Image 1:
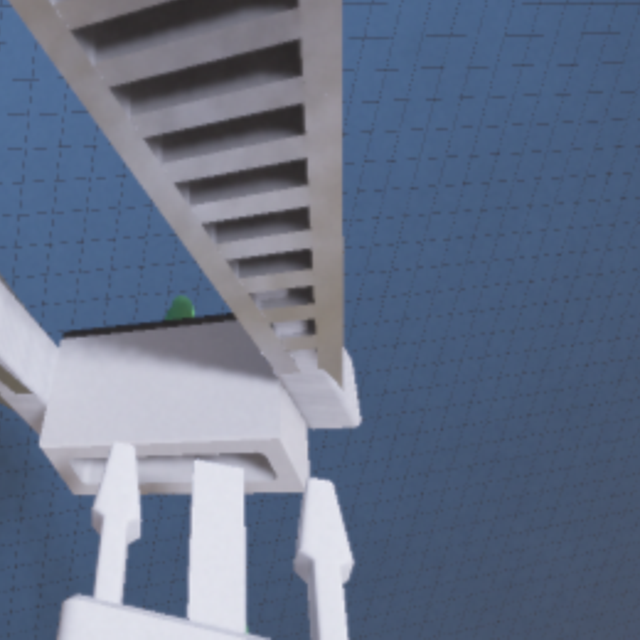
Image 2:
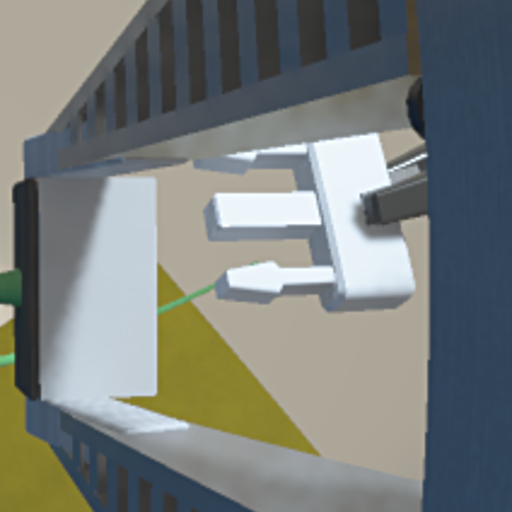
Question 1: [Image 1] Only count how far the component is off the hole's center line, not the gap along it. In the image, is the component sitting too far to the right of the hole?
Yes
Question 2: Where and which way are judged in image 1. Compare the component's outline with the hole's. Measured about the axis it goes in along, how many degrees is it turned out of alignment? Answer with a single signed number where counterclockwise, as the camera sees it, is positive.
-23 degrees
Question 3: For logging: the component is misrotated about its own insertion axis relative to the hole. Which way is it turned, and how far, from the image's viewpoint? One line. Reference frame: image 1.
clockwise 23 degrees
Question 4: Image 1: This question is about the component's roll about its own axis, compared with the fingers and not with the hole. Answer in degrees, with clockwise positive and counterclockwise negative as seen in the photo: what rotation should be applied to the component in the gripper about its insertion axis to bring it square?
-27°
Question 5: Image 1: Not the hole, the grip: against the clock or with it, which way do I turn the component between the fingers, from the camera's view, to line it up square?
against
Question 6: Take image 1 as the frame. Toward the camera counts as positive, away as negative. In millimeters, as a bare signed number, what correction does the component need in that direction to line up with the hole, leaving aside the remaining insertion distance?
-15
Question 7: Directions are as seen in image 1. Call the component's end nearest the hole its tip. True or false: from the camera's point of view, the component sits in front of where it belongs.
True
